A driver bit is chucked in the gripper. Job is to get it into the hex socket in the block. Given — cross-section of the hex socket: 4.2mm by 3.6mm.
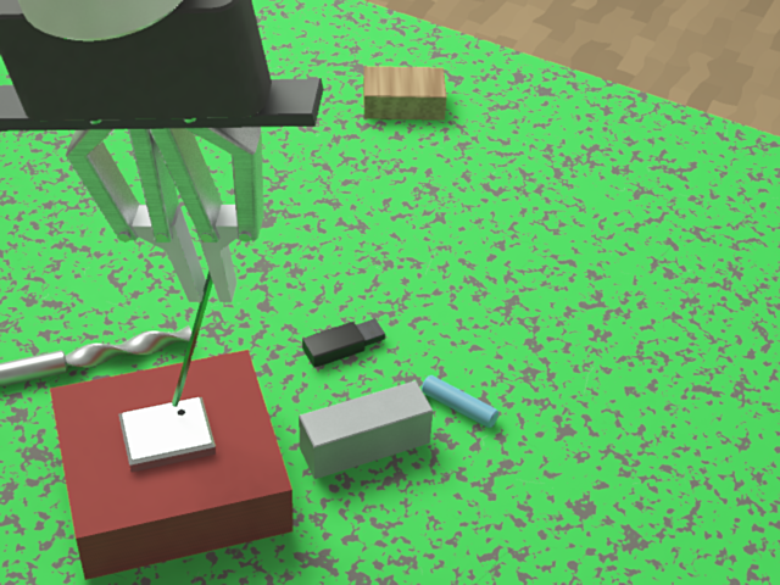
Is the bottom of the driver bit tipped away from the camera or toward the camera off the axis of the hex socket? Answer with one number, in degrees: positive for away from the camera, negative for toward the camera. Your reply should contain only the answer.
-1
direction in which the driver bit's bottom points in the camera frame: [-0.29, 0.72, 0.63]
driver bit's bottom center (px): (174,405)
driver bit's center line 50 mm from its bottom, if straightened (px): (165,327)
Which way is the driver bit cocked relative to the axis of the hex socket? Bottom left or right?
left
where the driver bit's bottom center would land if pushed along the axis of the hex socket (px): (175,411)
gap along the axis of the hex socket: 4 mm
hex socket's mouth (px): (181,412)
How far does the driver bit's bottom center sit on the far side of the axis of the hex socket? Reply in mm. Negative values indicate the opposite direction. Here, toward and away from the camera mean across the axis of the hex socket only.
1
